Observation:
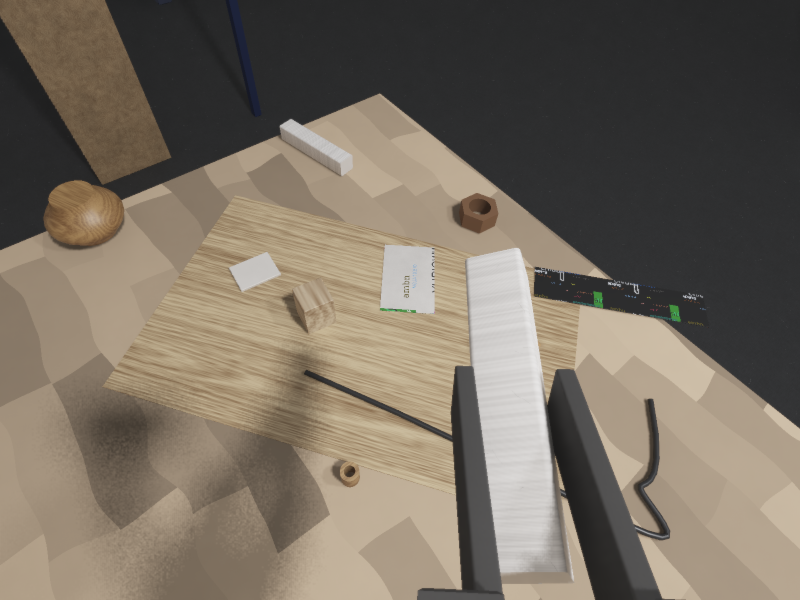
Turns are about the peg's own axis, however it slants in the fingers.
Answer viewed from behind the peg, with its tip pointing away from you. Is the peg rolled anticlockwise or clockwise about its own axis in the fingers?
anticlockwise
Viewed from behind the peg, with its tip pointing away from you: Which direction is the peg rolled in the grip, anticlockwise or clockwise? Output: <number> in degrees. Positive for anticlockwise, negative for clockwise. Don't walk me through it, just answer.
21
